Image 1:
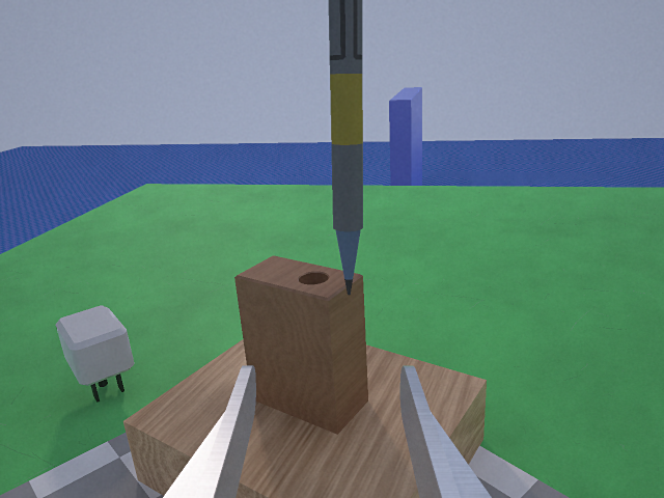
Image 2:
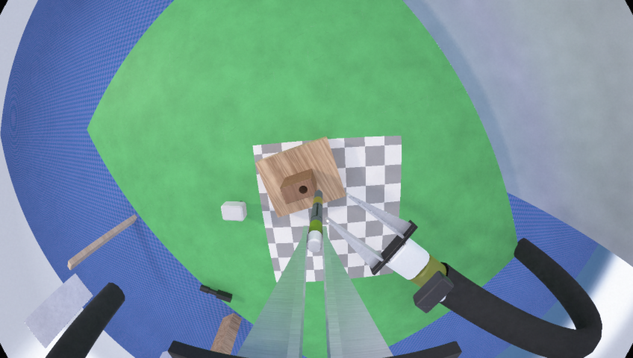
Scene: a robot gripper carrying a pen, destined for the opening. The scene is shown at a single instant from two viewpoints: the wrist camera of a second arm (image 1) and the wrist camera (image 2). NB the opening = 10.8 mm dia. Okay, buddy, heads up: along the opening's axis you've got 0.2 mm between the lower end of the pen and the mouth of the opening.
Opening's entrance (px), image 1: (313, 277)
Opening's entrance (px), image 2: (303, 189)
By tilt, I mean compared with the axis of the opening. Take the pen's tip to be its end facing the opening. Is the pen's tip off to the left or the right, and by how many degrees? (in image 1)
The left, 2°
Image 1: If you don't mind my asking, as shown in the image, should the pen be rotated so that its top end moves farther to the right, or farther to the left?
Its top end should move 2° farther to the left.
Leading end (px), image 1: (348, 294)
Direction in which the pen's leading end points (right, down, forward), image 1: [0.02, 0.95, 0.30]
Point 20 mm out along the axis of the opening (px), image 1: (309, 226)
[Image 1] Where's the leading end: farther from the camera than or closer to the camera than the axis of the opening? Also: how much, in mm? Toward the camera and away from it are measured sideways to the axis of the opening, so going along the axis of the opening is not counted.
Closer, 15.9 mm
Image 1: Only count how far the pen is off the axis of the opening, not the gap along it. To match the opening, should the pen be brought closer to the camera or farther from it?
Farther
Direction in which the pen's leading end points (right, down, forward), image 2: [0.03, -0.19, 0.98]
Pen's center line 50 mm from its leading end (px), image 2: (318, 200)
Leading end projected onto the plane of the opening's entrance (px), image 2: (319, 189)
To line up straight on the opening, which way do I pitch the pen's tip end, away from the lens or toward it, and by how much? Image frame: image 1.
Away from the lens, 4°
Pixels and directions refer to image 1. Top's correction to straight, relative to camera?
4° toward the camera.
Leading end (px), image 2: (319, 189)
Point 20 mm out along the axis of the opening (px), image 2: (302, 195)
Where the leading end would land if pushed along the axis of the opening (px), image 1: (348, 295)
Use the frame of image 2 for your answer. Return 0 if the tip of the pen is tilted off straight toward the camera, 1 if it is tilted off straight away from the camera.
1
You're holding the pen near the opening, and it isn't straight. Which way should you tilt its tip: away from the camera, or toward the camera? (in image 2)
toward
